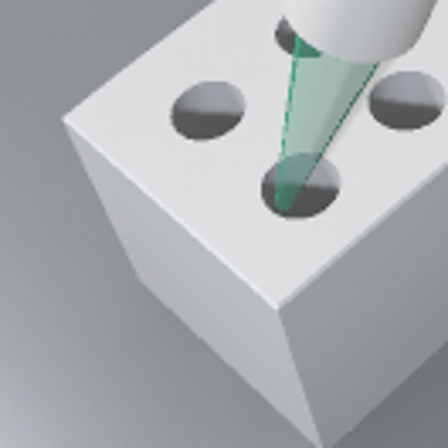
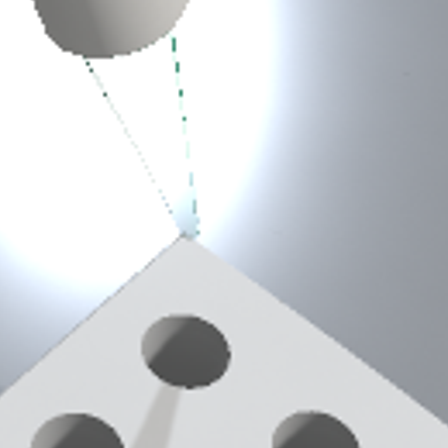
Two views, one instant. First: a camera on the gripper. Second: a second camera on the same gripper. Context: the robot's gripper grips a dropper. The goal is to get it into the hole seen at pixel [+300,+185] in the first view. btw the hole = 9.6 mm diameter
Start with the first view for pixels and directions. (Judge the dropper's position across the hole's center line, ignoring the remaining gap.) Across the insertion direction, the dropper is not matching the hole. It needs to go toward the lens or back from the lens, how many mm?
Back from the lens, 8.3 mm.
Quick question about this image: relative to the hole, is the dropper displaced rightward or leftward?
It's displaced leftward.
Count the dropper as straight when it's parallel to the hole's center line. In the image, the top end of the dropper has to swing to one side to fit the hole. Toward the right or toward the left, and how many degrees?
Toward the left, 19°
